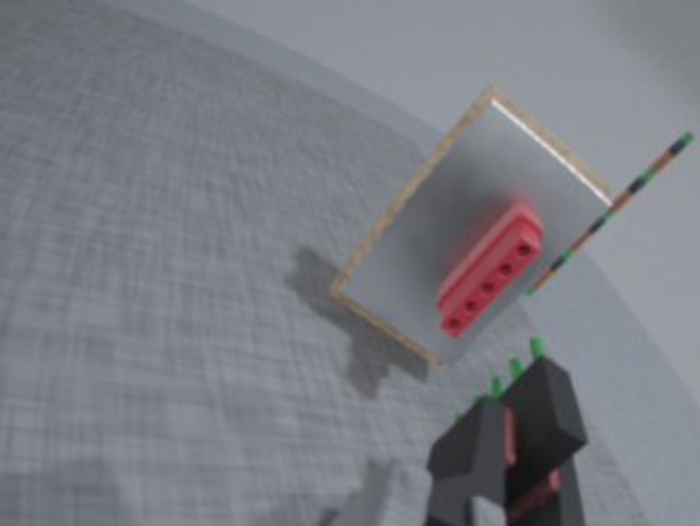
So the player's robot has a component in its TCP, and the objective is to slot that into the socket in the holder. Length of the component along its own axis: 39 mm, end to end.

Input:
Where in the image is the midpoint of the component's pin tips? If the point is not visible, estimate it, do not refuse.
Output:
(496, 381)
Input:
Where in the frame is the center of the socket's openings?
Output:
(487, 289)
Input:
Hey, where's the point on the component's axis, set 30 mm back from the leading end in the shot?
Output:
(504, 461)
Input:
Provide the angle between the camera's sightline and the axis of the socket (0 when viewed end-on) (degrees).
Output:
25°
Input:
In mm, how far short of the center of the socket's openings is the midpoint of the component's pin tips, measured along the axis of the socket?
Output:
25.9 mm
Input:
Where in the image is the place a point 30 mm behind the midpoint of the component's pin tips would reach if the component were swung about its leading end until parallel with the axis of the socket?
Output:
(497, 456)
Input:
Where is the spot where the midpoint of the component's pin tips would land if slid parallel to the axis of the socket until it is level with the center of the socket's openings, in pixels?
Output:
(495, 334)
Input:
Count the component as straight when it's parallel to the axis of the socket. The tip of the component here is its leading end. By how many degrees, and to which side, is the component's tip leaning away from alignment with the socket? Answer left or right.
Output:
3 degrees, left
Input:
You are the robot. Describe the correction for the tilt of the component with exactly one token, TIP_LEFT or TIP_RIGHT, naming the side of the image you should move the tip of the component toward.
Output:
TIP_RIGHT
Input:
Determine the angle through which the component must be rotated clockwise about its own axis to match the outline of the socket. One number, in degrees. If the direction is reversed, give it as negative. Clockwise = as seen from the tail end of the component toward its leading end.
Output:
+1
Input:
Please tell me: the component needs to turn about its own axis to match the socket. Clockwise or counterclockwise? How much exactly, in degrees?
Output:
clockwise, 1°
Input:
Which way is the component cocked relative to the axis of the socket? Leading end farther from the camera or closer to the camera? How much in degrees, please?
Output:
closer, 3°
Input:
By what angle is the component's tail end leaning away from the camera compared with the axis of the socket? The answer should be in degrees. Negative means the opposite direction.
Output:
+3
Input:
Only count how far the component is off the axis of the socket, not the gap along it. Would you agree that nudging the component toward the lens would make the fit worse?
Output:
No
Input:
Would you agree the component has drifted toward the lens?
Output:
No
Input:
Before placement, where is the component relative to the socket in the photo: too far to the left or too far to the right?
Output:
It's too far to the right.
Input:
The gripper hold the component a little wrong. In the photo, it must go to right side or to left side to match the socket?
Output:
Left side
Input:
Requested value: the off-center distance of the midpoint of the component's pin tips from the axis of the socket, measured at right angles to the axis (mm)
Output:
15.5 mm
